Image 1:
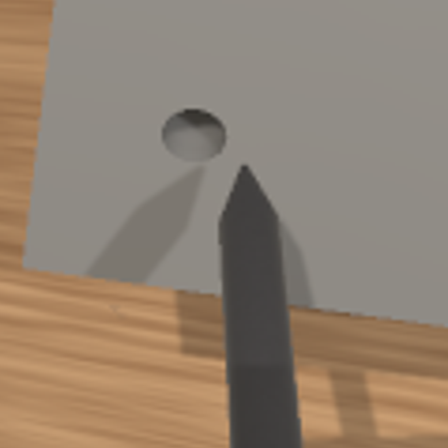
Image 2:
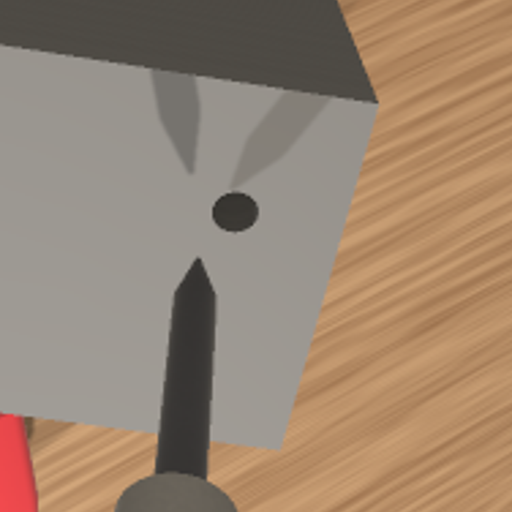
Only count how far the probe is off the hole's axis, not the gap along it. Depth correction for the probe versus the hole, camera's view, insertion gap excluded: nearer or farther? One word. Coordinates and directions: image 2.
nearer

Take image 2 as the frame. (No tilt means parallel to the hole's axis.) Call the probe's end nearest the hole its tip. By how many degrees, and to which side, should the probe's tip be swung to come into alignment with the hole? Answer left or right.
6 degrees, left

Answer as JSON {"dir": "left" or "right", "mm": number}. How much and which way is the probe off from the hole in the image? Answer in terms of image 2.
{"dir": "left", "mm": 6}

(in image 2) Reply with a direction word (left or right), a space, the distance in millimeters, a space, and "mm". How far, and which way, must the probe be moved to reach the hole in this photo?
right 6 mm

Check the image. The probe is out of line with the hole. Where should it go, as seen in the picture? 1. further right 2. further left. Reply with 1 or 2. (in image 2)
1
